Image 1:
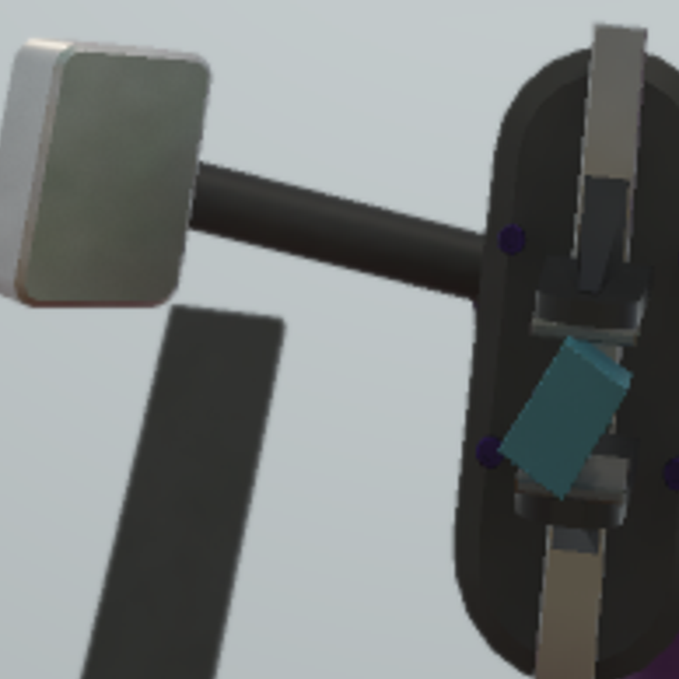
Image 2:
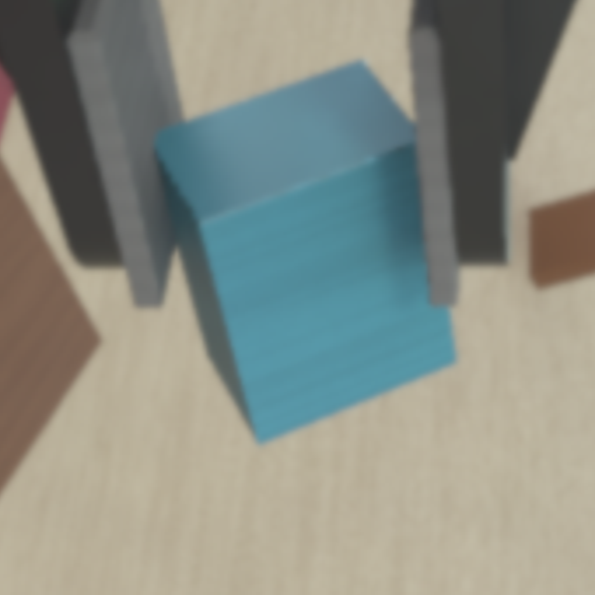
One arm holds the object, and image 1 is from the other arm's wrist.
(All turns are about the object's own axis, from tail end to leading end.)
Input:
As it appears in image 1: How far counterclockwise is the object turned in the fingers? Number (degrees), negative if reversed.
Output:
-28

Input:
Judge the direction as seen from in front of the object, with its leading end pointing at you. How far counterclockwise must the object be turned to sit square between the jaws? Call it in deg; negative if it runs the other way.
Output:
28

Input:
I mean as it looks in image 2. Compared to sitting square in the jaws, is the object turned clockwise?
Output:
No
